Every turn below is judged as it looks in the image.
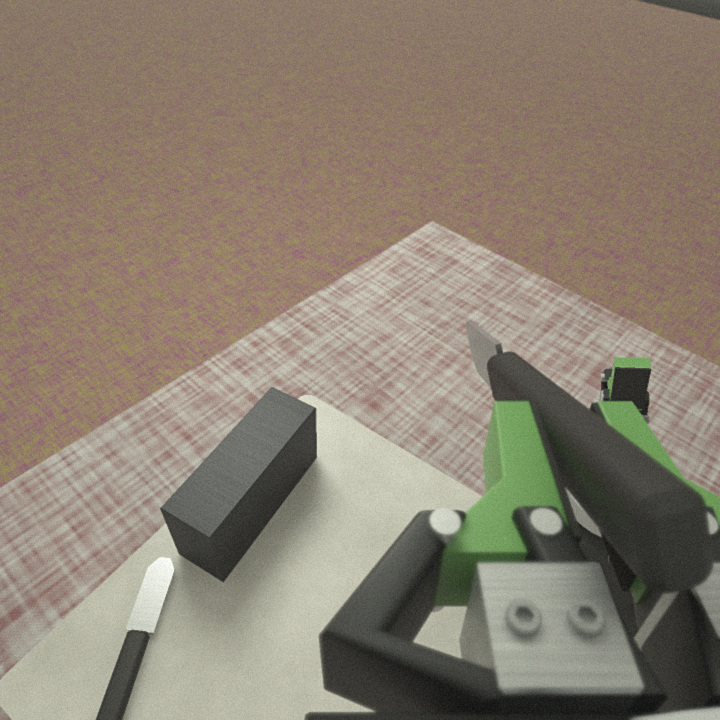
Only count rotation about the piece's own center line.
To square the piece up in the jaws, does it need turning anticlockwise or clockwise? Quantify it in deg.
14° clockwise
